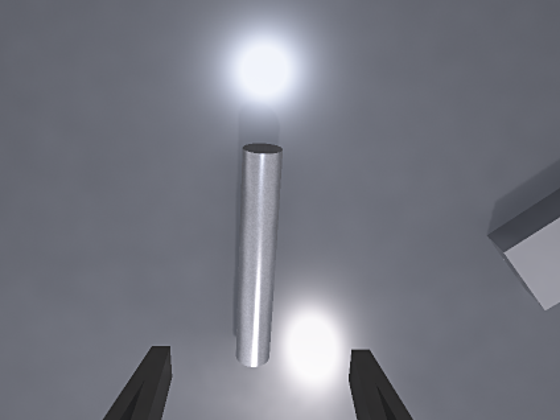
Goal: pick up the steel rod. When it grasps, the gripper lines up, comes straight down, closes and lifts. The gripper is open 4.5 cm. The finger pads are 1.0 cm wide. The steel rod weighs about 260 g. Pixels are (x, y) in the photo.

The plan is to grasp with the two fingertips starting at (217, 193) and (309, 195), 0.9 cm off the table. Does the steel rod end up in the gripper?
Yes
